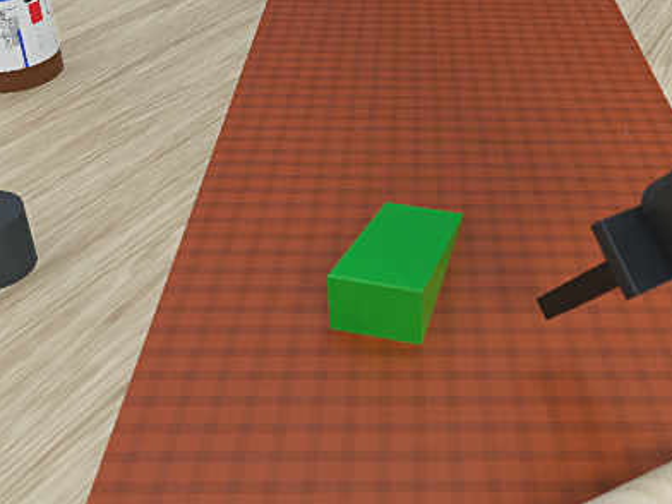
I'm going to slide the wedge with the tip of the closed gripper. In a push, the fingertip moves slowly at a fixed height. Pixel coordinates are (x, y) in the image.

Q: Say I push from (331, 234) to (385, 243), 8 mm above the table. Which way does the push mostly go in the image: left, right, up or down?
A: right

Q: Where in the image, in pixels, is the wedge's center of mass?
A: (395, 269)

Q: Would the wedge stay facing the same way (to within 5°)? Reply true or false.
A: false
